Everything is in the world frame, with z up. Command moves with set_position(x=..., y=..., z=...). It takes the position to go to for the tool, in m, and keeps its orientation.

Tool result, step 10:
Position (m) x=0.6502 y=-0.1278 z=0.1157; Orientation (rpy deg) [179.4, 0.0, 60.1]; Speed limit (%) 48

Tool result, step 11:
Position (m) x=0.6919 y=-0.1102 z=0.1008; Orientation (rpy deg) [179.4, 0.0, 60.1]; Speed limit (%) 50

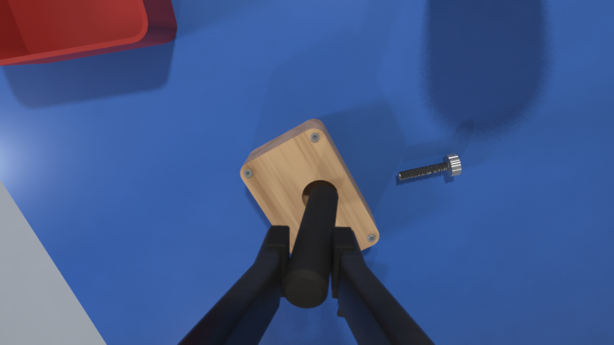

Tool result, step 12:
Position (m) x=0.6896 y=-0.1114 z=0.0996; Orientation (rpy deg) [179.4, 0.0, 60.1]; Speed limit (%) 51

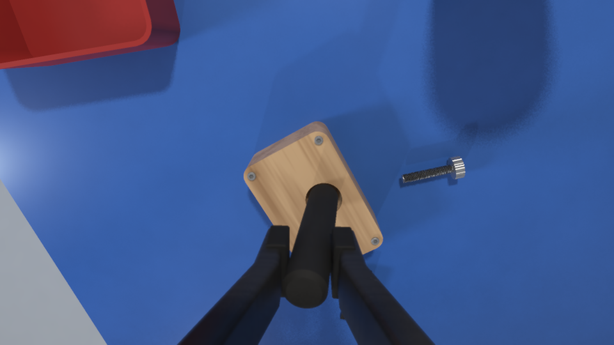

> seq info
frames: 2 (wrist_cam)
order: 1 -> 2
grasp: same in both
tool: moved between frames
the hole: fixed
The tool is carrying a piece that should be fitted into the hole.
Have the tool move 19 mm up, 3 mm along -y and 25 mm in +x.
set_position(x=0.7146, y=-0.1144, z=0.1186)
